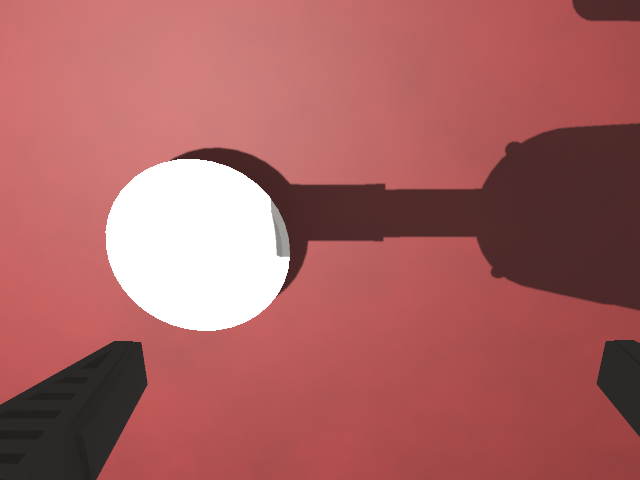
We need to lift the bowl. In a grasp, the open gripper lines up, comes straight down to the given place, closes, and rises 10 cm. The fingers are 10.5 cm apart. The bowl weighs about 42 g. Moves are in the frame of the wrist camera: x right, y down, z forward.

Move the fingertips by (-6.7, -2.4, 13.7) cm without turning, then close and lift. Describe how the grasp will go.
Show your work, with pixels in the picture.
Open fingertips: (106, 248) and (314, 247)
Their height above the table: 1.1 cm
Way in: clear.
The fingers overlap it by 1.6 cm from their tips.
Width at the pads: 8.5 cm
Once gripped, the pads press on it head-on.
Weight: about 42 g
Center of mass: (205, 239), 0.6 cm horizontally from the middle of where it's gripped
The pads can hold that.
Answer: It's held firmly, and lifts cleanly.
